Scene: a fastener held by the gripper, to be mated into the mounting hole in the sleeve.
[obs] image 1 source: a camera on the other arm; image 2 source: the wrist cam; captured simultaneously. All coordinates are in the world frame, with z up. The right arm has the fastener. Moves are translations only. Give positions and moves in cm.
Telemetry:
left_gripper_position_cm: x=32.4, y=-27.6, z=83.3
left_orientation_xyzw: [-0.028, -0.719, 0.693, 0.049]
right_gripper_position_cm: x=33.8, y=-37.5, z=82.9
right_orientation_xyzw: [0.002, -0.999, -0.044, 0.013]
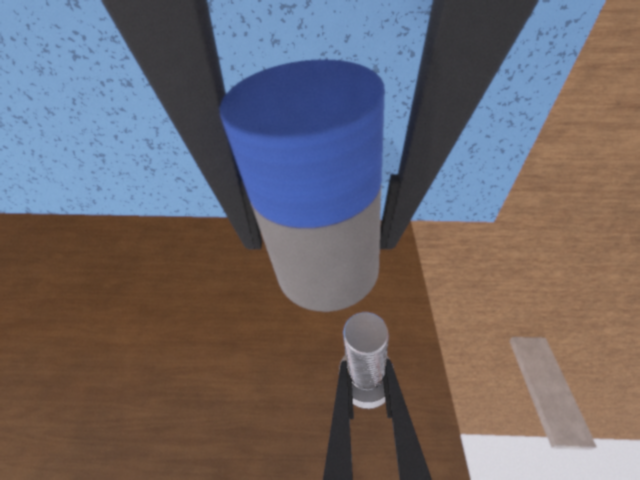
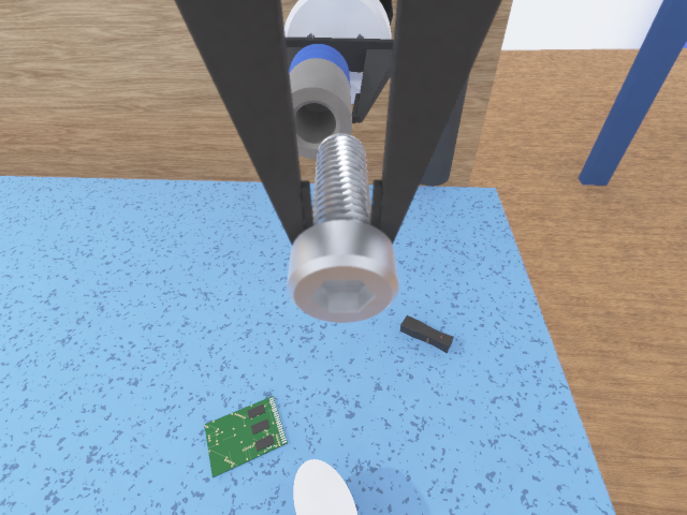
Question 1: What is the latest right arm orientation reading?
[0.002, -0.999, -0.044, 0.013]

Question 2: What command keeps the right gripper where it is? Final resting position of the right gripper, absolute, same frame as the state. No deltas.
x=33.8, y=-37.5, z=82.9
